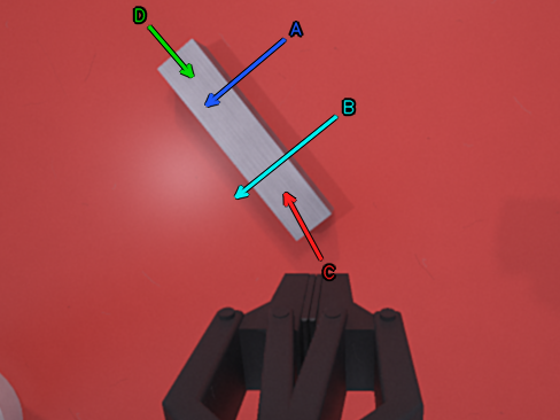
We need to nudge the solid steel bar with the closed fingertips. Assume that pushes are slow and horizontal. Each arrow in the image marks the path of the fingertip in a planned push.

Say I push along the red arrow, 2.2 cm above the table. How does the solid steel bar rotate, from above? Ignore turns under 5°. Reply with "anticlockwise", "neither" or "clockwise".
neither
